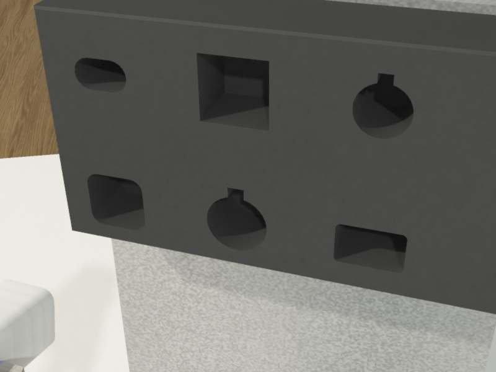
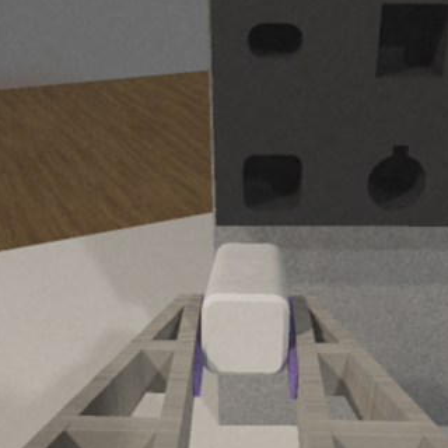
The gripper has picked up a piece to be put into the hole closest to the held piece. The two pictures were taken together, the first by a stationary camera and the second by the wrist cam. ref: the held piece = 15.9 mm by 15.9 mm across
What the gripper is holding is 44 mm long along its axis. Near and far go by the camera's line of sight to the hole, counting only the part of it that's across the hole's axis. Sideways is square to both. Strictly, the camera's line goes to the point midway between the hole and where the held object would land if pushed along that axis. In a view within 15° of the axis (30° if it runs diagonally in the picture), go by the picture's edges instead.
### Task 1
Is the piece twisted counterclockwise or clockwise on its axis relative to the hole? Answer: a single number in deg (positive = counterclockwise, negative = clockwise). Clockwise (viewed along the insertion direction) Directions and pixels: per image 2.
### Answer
-1
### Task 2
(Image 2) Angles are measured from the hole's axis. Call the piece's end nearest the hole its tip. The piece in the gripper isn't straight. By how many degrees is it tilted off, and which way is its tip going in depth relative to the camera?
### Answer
12°, tip away from the camera
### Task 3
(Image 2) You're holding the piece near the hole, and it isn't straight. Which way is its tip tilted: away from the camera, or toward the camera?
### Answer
away
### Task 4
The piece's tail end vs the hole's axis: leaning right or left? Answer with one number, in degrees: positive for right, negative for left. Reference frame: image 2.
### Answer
0
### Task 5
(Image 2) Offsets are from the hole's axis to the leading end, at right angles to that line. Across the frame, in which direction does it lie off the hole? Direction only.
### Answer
left
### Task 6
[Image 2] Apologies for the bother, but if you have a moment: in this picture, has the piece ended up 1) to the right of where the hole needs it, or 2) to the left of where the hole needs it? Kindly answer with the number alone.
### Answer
2
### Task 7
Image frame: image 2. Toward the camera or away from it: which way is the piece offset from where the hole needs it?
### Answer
Away
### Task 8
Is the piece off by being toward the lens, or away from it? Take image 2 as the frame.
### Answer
Away from the lens, 10 mm.
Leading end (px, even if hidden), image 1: (29, 310)
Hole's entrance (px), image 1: (116, 202)
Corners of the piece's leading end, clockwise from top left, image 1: (4, 279), (52, 291), (53, 340), (6, 327)
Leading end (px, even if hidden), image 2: (249, 274)
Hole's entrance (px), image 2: (272, 183)
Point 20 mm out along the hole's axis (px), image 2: (274, 209)
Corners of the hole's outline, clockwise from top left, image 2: (243, 154), (303, 154), (300, 210), (243, 210)
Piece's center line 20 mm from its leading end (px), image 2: (247, 298)
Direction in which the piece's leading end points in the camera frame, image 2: [0.01, -0.31, 0.95]
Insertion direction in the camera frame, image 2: [0.00, -0.50, 0.86]
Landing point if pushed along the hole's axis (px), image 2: (249, 217)
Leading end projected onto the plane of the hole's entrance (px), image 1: (100, 229)
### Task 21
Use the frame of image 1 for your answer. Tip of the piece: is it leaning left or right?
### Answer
Right.
